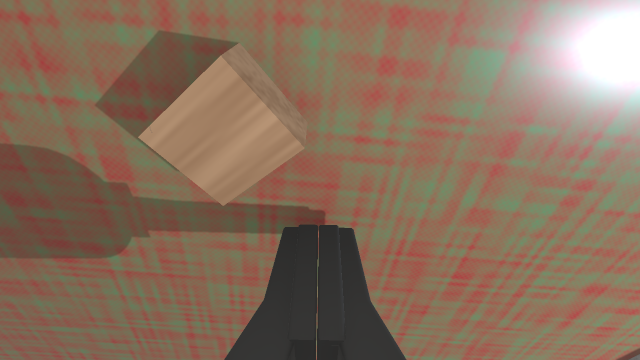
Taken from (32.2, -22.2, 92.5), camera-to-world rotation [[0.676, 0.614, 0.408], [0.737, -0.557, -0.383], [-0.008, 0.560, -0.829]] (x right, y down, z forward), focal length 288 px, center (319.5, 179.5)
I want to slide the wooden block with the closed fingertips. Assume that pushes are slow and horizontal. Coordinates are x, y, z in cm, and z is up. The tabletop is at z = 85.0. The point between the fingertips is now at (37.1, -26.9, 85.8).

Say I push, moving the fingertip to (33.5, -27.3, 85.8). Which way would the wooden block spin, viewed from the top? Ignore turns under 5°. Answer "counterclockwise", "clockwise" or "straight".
clockwise

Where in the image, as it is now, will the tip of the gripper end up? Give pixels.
(218, 175)

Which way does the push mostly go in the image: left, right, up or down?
left
